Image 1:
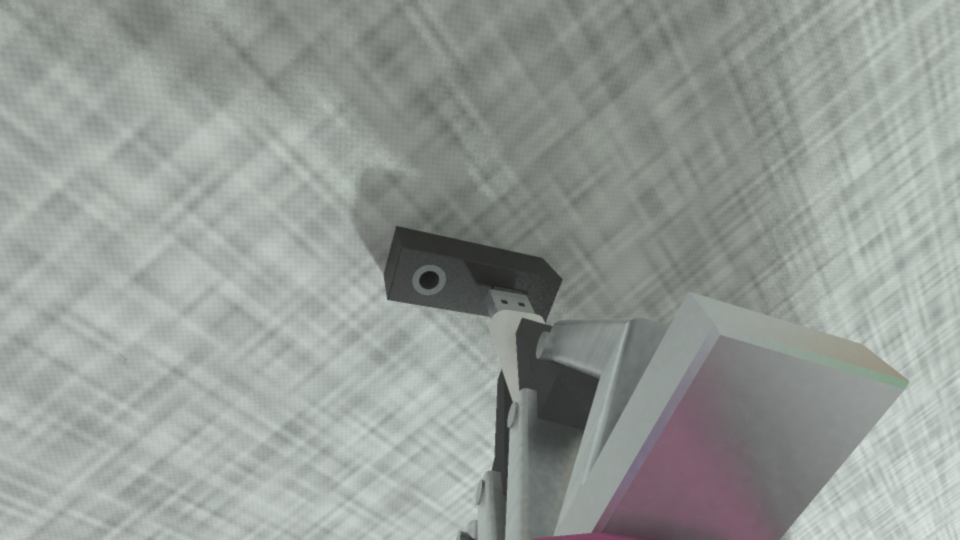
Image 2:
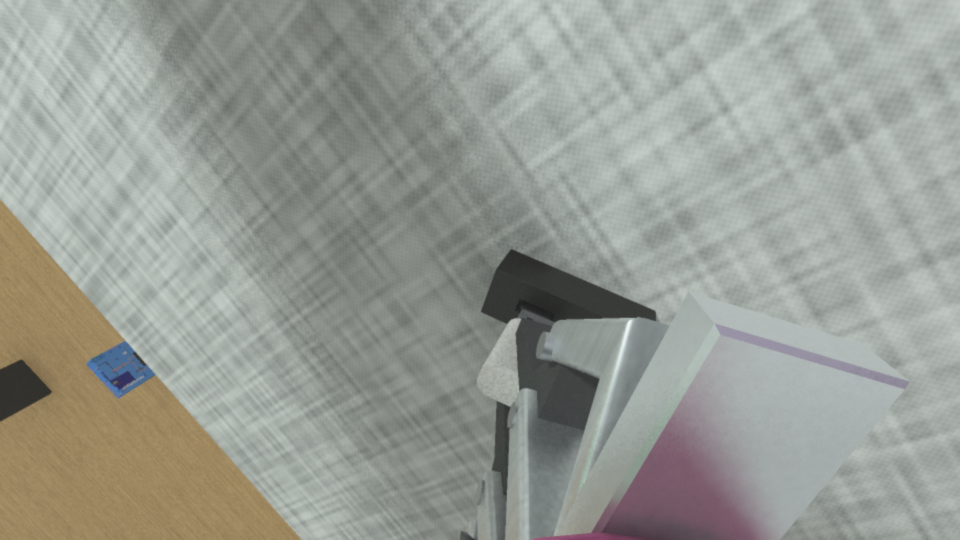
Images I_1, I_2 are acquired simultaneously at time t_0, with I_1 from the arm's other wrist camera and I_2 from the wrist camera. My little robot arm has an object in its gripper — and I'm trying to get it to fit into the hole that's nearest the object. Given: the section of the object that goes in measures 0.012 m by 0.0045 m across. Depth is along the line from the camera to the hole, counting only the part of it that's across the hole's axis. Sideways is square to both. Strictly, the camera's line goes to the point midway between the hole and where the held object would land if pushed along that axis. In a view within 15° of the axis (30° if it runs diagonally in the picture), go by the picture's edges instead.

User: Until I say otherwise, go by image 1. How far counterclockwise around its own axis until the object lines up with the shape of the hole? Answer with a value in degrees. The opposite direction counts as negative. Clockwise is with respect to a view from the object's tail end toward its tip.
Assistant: -1.4
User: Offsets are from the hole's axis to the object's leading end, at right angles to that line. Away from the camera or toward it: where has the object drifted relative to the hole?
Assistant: Toward it
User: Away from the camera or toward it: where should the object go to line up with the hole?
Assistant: Away from it
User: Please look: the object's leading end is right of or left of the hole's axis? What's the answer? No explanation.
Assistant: Left
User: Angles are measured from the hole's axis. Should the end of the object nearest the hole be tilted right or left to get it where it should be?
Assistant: left
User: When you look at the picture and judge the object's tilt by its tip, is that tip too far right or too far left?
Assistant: The tip is too far right.
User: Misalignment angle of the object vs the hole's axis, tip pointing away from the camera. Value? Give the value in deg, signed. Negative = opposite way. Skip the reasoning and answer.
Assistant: -5.9
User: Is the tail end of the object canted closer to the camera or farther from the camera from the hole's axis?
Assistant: Farther
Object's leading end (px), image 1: [505, 297]
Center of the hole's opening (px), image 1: [508, 294]
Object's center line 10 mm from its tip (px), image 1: [514, 318]
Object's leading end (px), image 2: [538, 322]
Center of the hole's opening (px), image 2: [535, 312]
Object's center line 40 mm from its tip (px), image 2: [511, 386]
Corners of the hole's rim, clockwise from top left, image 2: [519, 298], [556, 314], [550, 326], [514, 310]
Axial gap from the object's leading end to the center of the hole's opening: 3.9 mm
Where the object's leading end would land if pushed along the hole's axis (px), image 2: [541, 316]
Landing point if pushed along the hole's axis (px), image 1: [501, 292]
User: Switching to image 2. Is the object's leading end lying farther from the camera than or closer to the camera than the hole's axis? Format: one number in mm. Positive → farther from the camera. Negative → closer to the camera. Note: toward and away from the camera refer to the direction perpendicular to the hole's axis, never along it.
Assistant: 0.4
